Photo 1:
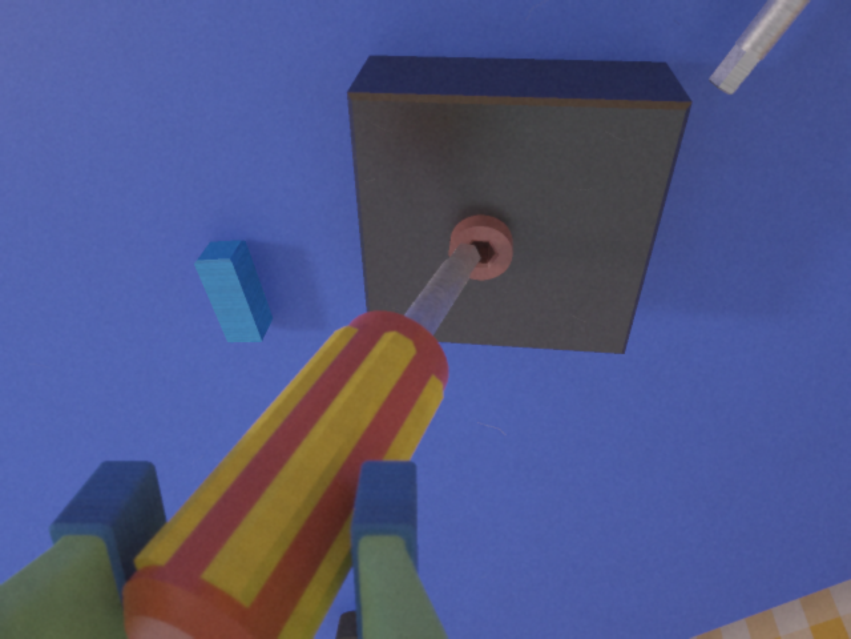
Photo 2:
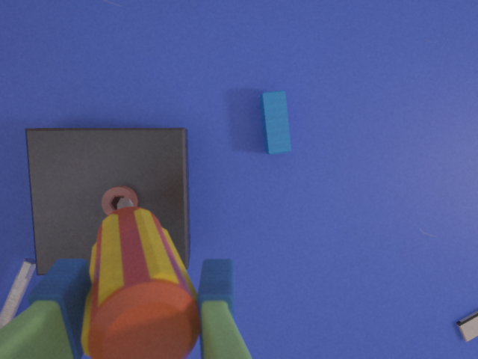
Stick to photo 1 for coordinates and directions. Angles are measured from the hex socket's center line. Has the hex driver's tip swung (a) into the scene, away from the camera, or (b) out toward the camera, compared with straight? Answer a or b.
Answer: a
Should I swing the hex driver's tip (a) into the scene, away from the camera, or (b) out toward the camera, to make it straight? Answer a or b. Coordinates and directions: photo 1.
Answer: b
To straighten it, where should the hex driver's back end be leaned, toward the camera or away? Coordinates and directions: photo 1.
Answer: It should be leaned away from the camera.
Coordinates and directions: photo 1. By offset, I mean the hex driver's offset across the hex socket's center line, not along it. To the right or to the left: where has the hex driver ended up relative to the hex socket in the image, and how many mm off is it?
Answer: To the left, 4 mm
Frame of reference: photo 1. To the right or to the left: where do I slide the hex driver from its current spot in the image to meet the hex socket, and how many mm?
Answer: To the right, 4 mm
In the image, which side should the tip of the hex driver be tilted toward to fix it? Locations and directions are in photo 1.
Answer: Left
